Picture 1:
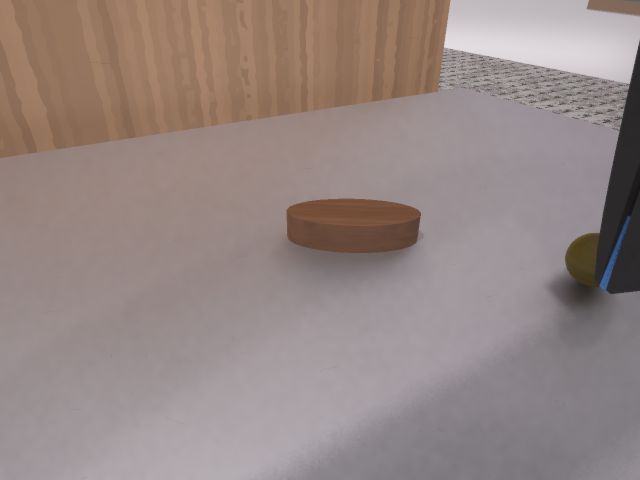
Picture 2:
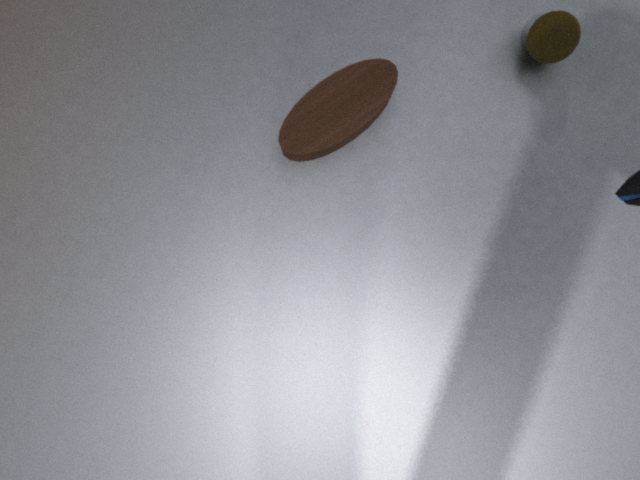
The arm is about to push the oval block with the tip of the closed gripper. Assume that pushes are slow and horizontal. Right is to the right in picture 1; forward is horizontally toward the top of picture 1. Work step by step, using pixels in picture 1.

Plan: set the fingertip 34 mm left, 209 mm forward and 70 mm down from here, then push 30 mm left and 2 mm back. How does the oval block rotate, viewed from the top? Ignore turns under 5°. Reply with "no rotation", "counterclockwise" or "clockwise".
Center of mass: [352, 224]
Path: [437, 214] to [407, 215]
The line of the push goes through the center of mass.
That leaves almost no lever to turn it.
Answer: no rotation
